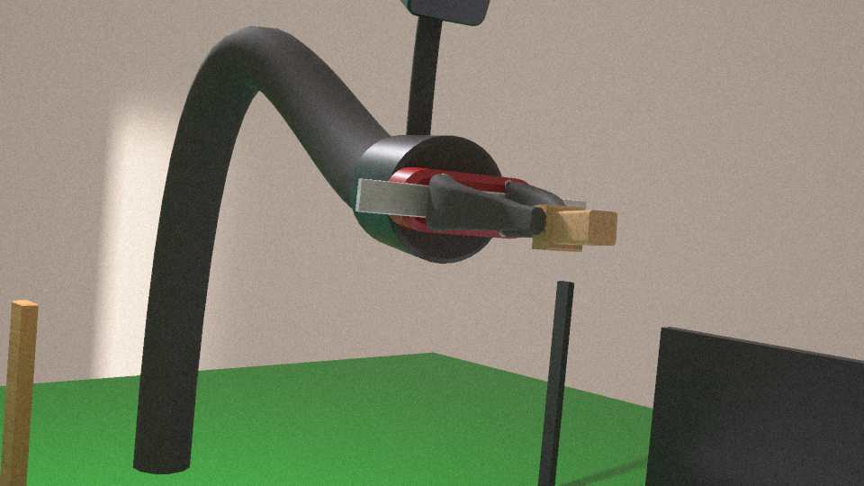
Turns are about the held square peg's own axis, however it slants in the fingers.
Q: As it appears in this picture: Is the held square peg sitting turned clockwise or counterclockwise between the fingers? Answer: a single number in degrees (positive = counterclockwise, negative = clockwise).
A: 0
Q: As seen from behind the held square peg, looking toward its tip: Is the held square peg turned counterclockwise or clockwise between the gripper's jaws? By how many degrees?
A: 0°
